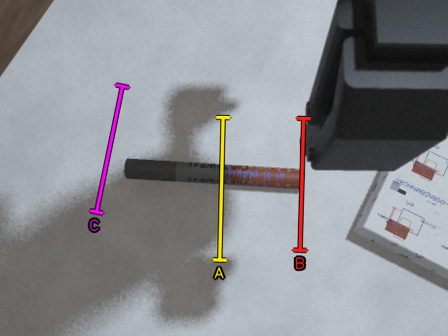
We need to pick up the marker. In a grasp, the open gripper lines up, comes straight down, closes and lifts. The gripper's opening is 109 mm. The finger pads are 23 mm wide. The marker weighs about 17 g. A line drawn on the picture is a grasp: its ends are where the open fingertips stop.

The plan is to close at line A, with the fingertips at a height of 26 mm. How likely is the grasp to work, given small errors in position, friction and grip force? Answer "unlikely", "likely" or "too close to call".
unlikely
